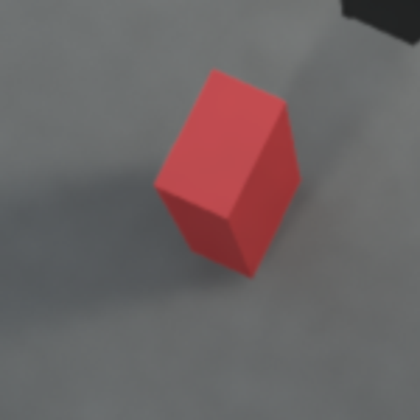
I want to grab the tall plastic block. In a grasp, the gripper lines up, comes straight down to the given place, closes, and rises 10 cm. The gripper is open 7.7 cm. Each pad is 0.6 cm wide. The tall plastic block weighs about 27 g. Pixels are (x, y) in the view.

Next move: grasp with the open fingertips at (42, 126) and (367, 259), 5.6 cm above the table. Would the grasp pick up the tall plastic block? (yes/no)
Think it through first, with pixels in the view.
Way in: clear.
The fingers overlap it by 0.4 cm from their tips.
Width at the pads: 1.7 cm
Once gripped, the pads press on it head-on.
Weight: about 27 g
Center of mass: (234, 182), 1.1 cm horizontally from the middle of where it's gripped
The pads can hold that.
Answer: yes
